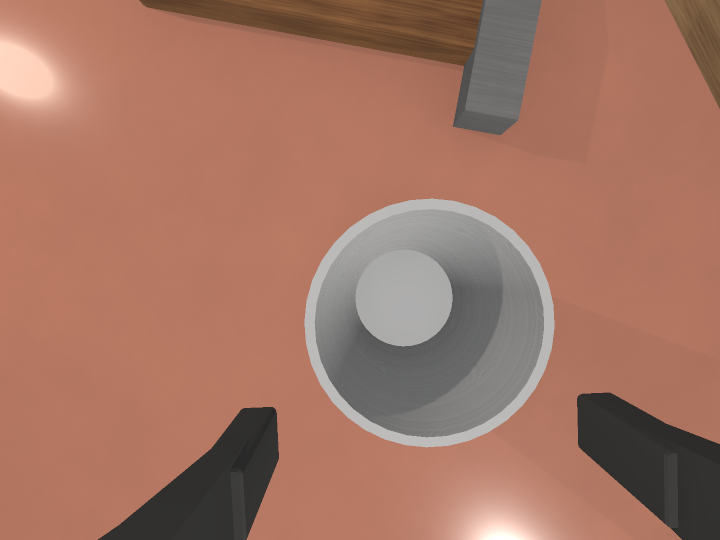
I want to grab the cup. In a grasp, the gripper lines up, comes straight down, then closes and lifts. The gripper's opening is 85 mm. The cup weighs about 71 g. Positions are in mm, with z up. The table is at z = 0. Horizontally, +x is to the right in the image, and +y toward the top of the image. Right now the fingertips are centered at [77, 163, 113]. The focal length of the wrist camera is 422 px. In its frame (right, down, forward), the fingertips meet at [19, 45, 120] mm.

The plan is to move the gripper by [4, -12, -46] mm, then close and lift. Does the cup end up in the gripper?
No.

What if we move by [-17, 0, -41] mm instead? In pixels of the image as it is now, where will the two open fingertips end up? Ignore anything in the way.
[255, 387] and [477, 378]

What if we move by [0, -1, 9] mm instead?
[270, 450] and [591, 436]

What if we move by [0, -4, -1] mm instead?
[279, 445] and [574, 433]

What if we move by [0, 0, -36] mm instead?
[297, 392] and [527, 383]
